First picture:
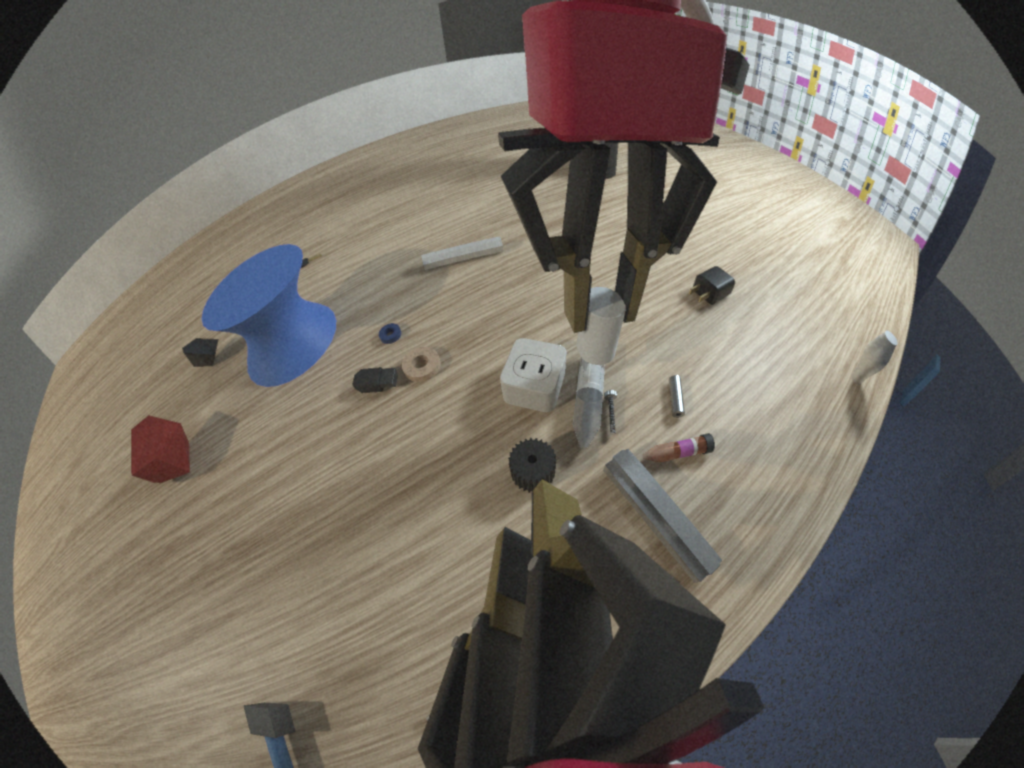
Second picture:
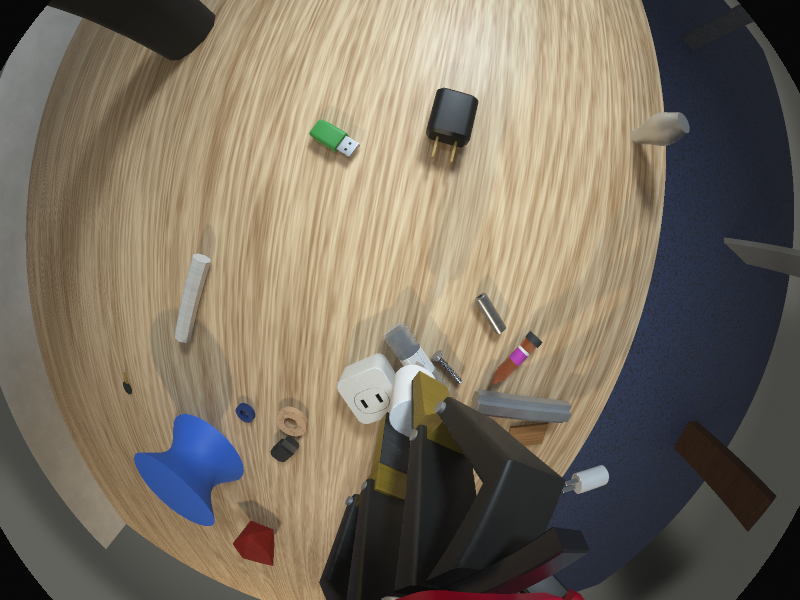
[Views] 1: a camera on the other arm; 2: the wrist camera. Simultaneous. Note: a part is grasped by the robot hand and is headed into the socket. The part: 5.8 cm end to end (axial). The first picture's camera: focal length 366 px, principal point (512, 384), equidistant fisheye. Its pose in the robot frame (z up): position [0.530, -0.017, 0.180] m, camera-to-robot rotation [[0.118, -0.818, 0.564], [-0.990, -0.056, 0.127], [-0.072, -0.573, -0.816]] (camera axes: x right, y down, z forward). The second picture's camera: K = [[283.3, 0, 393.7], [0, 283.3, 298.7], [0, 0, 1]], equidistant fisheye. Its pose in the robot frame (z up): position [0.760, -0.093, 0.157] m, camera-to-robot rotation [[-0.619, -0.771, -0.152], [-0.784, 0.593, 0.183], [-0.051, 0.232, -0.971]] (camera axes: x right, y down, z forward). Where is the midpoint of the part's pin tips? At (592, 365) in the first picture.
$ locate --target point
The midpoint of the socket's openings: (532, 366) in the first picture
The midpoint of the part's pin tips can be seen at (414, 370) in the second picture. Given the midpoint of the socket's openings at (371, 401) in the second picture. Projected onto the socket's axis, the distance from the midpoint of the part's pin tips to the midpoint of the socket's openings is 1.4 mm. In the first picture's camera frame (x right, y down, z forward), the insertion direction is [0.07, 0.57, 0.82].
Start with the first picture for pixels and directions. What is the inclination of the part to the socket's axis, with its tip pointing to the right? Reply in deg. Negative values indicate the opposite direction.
-0.8
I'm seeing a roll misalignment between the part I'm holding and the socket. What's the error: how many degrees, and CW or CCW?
30.5° CCW
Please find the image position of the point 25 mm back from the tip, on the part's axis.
(597, 340)
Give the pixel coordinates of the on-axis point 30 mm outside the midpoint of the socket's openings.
(531, 337)
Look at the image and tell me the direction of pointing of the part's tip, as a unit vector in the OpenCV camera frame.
[0.06, 0.59, 0.81]
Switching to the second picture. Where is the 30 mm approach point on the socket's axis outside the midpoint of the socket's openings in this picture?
(366, 426)
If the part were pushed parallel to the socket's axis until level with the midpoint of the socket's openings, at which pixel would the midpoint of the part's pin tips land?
(414, 369)
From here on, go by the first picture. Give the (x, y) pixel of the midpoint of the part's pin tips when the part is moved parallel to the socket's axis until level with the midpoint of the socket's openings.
(592, 367)
